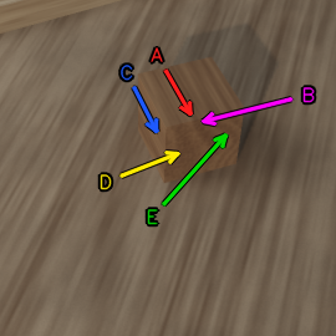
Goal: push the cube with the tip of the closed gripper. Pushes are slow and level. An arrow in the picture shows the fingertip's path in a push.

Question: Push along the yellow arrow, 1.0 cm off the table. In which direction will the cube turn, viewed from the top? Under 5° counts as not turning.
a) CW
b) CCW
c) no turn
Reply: b
